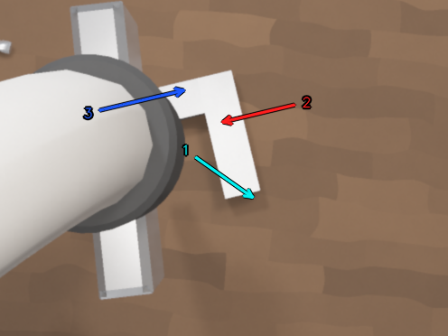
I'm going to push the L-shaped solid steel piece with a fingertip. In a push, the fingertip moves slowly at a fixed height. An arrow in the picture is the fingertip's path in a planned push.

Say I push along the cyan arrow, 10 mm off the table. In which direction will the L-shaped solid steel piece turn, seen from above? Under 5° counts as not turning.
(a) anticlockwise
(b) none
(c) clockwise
a

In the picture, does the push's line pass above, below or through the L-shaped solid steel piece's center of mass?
Below it

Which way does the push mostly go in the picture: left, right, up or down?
right

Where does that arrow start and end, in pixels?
From (196, 157) to (252, 197)
